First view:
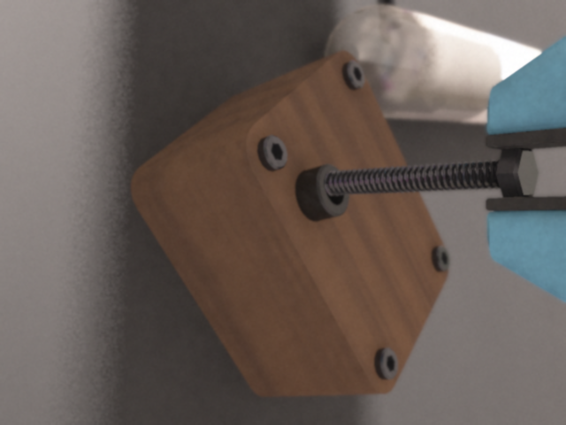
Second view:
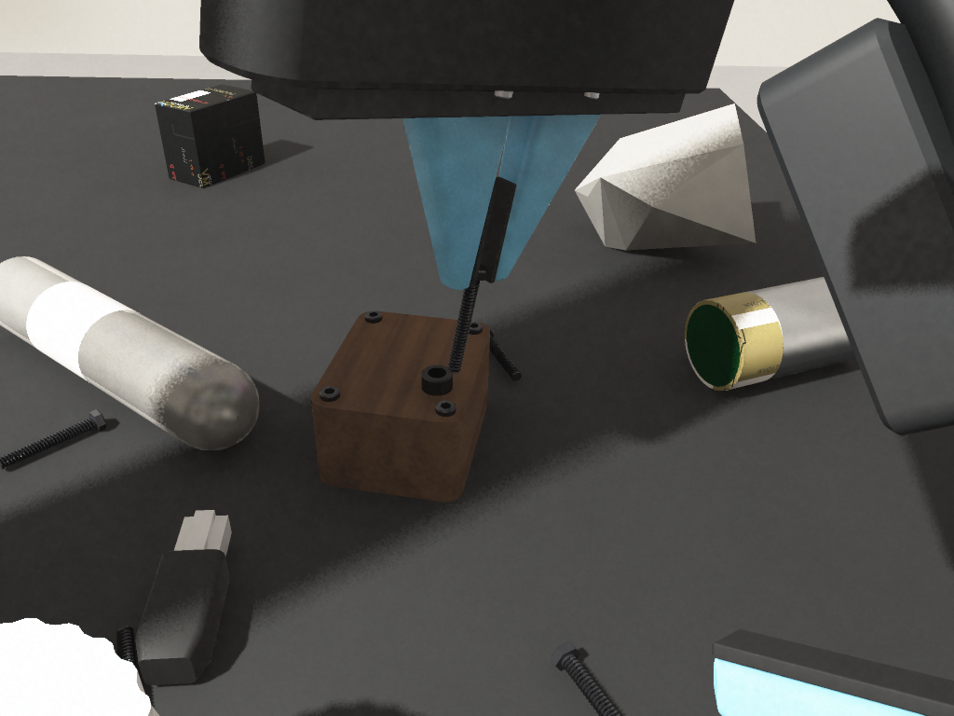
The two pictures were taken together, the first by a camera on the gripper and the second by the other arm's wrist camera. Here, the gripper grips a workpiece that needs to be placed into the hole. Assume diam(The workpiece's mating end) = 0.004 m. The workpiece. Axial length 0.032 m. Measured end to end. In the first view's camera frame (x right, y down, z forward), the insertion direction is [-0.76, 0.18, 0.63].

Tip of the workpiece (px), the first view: (330, 183)
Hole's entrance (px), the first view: (334, 189)
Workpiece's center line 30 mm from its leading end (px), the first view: (512, 173)
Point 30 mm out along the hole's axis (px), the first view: (505, 144)
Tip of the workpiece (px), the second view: (453, 370)
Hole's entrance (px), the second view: (437, 372)
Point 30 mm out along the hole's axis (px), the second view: (436, 280)
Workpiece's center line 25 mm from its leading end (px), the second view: (470, 290)
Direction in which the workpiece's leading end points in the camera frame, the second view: [-0.20, 0.86, 0.46]
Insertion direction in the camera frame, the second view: [-0.02, 0.84, 0.55]
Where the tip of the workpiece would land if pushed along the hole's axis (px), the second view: (453, 381)
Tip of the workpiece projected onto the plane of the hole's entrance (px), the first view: (311, 188)
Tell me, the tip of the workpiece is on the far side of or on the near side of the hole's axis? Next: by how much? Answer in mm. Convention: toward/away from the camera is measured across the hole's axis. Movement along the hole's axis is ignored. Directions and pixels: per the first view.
Near side, 6.5 mm
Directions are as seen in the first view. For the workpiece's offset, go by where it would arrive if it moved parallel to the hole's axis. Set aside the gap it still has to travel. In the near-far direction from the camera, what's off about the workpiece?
It's too near the camera.
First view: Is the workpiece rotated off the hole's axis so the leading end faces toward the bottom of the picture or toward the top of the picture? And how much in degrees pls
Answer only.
Up, 9°
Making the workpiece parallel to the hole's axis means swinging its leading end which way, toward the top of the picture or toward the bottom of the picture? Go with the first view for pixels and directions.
Down
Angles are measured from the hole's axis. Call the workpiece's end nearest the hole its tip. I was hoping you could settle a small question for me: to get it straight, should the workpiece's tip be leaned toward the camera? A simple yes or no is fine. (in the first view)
Yes
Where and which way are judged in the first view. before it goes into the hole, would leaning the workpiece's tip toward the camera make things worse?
no
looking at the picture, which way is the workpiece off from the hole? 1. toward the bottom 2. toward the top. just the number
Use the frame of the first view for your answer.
2
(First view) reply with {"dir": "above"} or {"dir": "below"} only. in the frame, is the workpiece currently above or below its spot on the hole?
{"dir": "above"}
